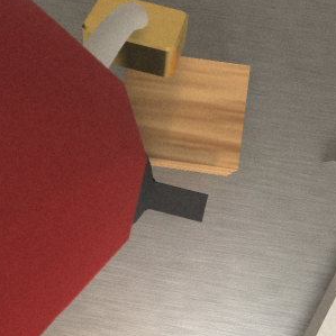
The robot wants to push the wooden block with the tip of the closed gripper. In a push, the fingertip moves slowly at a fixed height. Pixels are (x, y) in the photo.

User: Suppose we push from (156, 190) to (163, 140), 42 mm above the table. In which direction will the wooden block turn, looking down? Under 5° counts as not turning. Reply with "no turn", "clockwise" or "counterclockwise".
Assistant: clockwise
